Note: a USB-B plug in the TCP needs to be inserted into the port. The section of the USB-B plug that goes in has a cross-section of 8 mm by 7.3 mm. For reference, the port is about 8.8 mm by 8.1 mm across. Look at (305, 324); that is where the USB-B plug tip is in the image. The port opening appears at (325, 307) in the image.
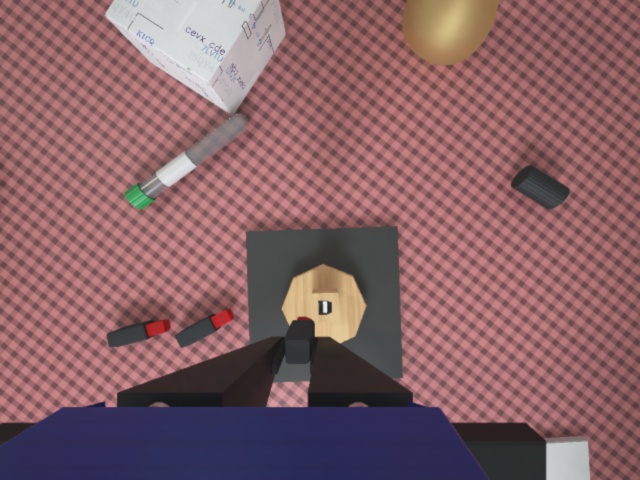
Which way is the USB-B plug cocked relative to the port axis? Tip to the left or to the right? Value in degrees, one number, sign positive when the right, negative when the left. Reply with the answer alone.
0

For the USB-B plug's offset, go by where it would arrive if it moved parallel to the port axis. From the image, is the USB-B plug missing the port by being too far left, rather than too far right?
Yes

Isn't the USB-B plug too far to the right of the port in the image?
No

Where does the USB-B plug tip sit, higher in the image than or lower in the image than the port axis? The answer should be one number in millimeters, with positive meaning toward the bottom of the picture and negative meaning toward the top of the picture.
+4.4

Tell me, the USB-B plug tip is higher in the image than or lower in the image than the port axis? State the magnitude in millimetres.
4.4 mm lower

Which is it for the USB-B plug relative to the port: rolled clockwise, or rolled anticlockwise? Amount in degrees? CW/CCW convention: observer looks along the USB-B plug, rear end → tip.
2° clockwise

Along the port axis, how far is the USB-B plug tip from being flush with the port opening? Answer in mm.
Hard to tell from nearly end-on: about 5 to 23 mm. A side view would settle it.

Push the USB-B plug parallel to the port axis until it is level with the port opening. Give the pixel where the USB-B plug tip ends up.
(307, 314)
